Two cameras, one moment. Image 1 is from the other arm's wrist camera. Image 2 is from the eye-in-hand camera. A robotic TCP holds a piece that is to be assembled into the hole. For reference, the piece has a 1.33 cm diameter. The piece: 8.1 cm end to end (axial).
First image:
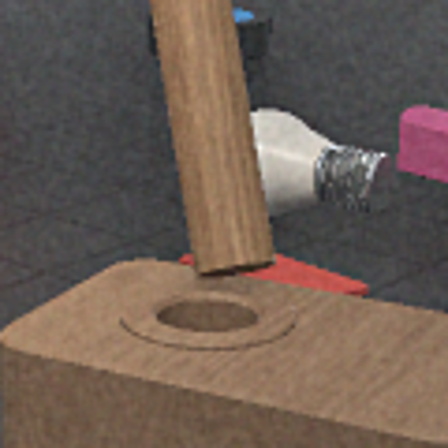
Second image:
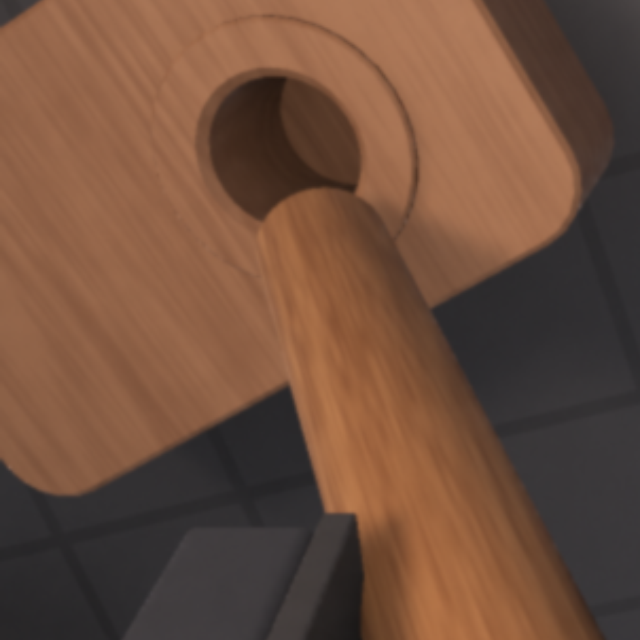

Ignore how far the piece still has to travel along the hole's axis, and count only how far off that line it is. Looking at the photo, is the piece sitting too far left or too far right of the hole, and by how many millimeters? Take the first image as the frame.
Too far right, 4.3 mm
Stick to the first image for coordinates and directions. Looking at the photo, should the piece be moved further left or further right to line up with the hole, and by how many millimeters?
Further left, 4.3 mm
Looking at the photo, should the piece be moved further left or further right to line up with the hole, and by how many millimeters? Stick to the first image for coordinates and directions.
Further left, 4.3 mm
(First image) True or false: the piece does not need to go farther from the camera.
True
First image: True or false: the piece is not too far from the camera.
False
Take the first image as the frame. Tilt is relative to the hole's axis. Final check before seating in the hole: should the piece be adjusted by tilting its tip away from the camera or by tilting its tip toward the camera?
It should be adjusted by tilting its tip 26° away from the camera.
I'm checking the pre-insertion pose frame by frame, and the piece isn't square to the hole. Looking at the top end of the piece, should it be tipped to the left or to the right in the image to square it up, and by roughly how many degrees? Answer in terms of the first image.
To the right, about 11°
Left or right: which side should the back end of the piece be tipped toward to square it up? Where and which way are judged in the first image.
Right
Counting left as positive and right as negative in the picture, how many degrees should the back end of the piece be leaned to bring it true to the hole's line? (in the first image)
-11°
